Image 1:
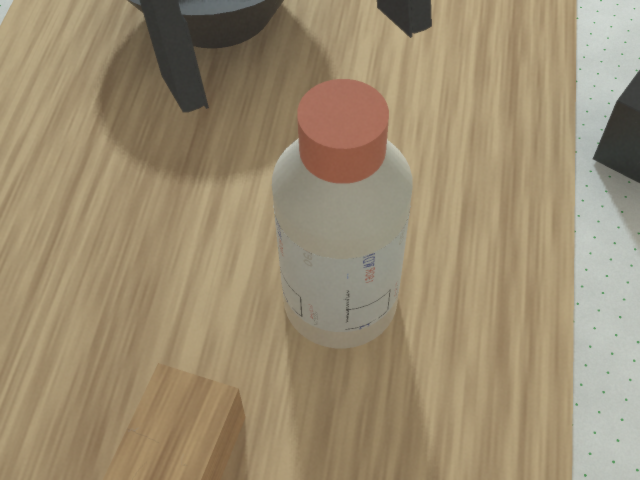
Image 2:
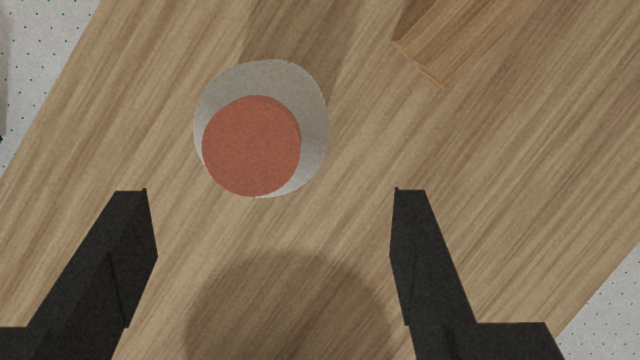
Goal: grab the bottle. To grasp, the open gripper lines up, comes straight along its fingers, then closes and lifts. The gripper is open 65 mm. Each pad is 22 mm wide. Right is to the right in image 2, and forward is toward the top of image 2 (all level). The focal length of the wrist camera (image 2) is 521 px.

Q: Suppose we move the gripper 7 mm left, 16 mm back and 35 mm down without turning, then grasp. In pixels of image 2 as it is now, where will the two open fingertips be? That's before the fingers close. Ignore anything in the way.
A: (165, 236) and (353, 235)

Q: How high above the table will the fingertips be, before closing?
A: 91 mm

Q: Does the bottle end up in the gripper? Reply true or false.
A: false

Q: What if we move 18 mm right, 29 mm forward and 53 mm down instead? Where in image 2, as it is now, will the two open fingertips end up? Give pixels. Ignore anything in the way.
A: (240, 100) and (420, 100)

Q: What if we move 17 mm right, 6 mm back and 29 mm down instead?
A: (232, 213) and (428, 213)
